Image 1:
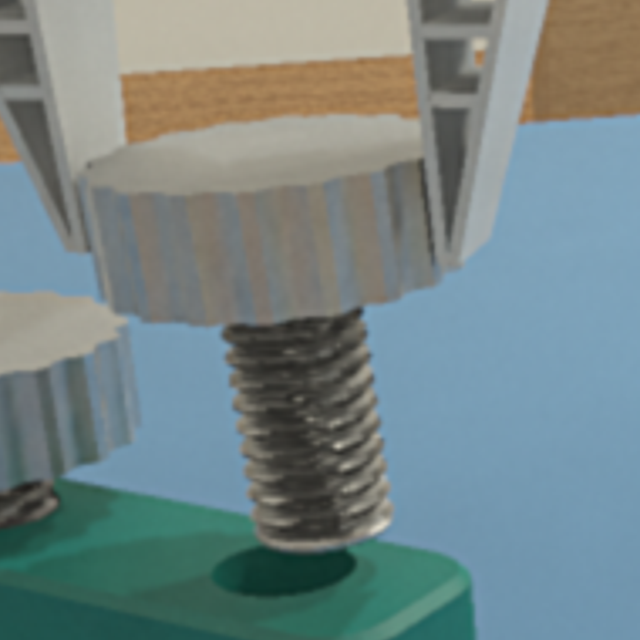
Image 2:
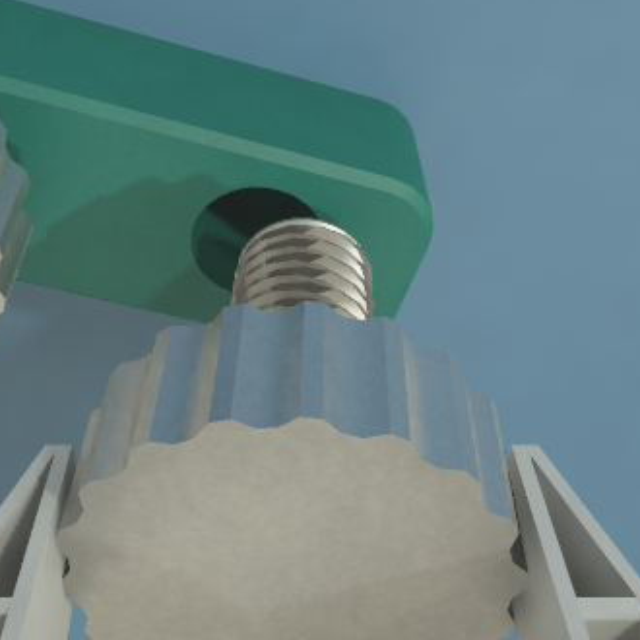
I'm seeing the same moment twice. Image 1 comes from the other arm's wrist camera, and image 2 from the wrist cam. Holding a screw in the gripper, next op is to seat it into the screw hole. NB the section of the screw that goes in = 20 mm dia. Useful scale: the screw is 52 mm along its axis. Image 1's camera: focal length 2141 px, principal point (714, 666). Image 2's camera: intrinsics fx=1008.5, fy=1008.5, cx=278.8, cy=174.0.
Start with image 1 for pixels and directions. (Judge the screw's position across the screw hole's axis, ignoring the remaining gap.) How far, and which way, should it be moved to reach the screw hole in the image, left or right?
6 mm left
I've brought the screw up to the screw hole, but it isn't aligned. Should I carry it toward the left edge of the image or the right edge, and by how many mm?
The left edge, 6 mm
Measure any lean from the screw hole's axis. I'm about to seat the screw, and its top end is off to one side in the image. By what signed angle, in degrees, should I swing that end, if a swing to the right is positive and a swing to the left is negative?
3°
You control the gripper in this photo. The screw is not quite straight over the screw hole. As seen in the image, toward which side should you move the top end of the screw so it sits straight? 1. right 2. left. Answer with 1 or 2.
1
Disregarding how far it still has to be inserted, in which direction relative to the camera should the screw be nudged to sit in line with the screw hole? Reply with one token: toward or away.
away
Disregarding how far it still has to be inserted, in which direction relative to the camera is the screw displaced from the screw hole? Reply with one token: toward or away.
toward
